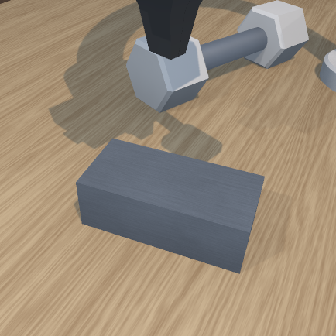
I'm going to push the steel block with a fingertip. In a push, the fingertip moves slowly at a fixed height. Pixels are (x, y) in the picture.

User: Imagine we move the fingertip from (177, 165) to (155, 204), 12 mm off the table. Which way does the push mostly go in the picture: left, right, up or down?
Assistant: down

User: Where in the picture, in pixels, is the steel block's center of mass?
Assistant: (171, 200)

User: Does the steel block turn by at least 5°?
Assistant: Yes
